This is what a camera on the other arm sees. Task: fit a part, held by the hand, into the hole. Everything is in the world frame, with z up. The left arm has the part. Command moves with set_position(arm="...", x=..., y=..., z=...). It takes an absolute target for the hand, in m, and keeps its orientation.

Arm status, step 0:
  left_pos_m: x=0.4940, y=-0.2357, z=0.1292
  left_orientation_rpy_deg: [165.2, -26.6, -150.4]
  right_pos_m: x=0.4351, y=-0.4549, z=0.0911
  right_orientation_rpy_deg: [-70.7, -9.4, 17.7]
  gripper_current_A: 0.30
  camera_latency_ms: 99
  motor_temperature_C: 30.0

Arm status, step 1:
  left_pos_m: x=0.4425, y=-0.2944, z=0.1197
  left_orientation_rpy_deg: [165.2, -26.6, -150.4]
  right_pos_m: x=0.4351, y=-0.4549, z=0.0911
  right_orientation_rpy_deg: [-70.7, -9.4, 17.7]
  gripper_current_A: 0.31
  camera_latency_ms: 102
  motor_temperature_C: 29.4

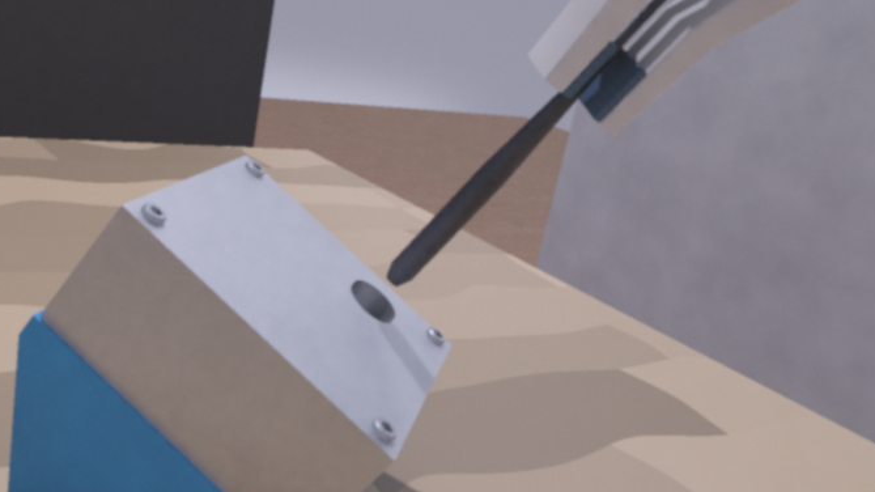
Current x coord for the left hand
0.4425 m

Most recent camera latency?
102 ms
